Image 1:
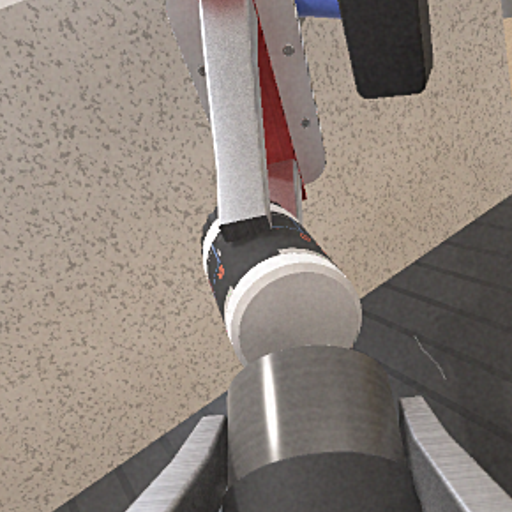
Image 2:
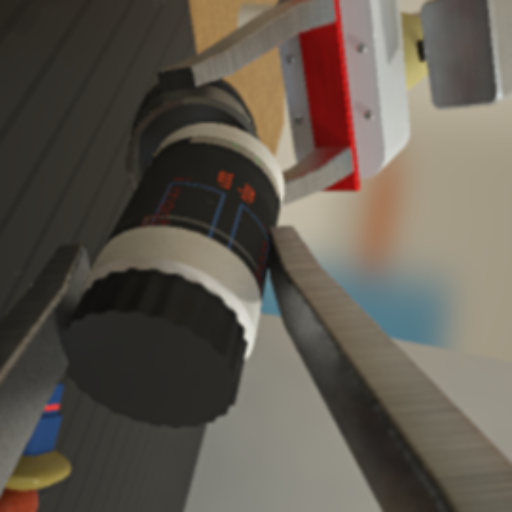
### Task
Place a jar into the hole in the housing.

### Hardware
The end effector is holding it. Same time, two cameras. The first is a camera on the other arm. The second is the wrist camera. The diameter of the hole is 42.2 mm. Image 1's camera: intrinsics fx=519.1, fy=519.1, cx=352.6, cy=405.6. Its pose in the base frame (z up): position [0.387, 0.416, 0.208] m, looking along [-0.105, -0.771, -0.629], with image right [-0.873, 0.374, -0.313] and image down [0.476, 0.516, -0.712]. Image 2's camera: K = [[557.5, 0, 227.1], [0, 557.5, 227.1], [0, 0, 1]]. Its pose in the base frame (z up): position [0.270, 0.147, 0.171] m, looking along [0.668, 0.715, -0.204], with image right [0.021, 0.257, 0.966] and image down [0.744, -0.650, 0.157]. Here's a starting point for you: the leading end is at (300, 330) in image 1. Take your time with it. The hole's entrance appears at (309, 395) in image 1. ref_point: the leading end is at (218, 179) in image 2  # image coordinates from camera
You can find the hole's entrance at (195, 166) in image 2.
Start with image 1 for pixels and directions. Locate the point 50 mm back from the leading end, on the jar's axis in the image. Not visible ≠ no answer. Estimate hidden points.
(263, 266)
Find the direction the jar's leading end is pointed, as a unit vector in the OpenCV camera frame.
[0.35, 0.58, -0.73]
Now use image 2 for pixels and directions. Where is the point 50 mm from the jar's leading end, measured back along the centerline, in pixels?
(175, 296)
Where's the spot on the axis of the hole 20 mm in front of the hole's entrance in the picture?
(196, 184)
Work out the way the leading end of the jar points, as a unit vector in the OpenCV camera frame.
[0.19, -0.62, 0.76]
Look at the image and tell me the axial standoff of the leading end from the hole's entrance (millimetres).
19.0 mm
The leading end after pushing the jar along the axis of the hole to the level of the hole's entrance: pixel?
(215, 163)
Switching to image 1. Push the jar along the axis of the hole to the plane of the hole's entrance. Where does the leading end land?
(306, 382)
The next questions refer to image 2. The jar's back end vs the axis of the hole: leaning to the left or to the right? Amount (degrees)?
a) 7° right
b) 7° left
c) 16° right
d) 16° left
d
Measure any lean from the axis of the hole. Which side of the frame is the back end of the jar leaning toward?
Left
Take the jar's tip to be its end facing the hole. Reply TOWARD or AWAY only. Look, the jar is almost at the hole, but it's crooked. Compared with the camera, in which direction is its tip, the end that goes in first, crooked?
TOWARD
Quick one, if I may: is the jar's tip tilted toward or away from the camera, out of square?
Toward
